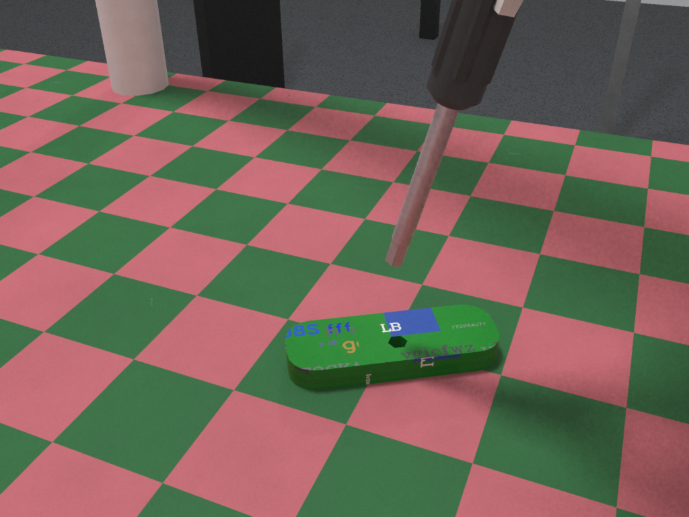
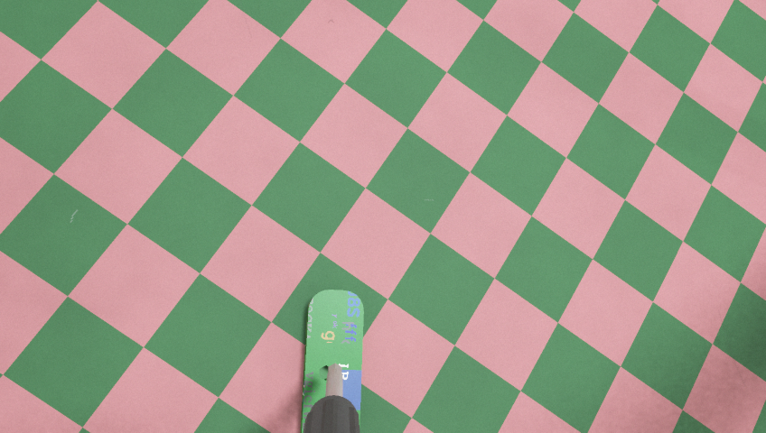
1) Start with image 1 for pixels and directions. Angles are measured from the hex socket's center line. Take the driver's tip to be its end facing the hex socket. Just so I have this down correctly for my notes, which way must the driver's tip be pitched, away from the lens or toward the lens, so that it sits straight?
Toward
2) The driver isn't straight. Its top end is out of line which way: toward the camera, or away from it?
toward
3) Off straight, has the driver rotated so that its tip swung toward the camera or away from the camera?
Away from the camera
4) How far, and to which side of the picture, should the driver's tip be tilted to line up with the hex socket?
14° to the right
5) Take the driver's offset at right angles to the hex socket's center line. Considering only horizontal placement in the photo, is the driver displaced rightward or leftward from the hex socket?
It's displaced leftward.
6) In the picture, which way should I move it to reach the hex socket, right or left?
right
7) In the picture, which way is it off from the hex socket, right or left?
left
